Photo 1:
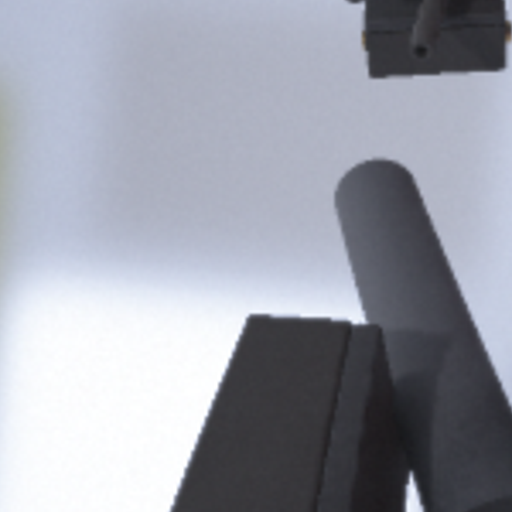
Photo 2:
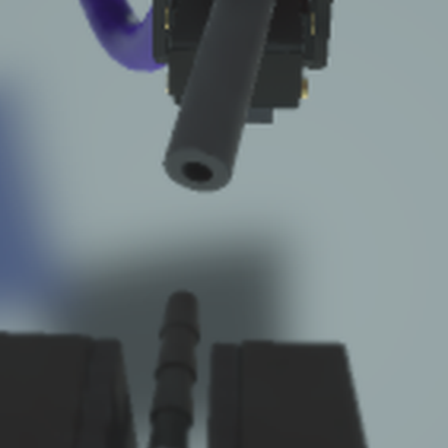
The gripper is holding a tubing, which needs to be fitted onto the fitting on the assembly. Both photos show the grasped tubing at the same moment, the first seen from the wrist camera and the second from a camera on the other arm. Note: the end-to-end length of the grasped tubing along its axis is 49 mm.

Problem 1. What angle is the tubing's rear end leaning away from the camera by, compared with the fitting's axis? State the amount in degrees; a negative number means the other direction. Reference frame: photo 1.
-15
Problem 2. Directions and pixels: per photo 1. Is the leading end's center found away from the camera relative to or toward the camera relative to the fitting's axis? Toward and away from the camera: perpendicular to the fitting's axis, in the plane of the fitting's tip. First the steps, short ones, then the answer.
Photo 1: leading end at (375, 194), fitting at (421, 51)
Photo 2: leading end at (196, 172), fitting at (183, 302)
Let g be the gap along the axis, d the offset away from photo 1's camera, and s the offset to the right in photo 1
s ≈ -1.4 mm
In photo 1 it looks 17.5 mm out along the axis: 0.58 g + 0.82 d + 0.01 s = 17.5
In photo 2 it looks 18.3 mm out along the axis: 0.66 g - 0.27 d + 0.7 s = 18.3
Solving: g = 29.4 mm, d = 0.5 mm
=> away
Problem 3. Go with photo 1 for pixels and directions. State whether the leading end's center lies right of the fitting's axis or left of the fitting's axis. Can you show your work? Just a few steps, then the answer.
Leading end at (375, 194), fitting at (421, 51)
Gap along the axis ≈ 29.4 mm
Pushed straight on, it lands at (411, 53)
Its miss has a component of 9.8 px left
Scale that way ≈ 6.9 px/mm
Offset = 9.8 / 6.9 = 1.4 mm
=> left
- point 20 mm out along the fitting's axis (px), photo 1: (399, 141)
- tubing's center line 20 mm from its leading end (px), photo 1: (411, 301)
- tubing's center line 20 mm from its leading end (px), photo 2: (224, 72)
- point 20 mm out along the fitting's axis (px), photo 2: (194, 200)
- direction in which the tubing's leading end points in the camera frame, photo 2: [-0.17, 0.85, -0.50]
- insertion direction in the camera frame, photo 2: [0.00, 0.63, -0.78]
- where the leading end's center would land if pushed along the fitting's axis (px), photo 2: (181, 312)
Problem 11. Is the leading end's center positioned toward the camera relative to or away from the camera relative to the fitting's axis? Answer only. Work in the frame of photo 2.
away
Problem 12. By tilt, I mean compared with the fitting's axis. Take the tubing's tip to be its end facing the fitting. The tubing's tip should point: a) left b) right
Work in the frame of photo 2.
b
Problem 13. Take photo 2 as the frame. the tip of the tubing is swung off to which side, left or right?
left
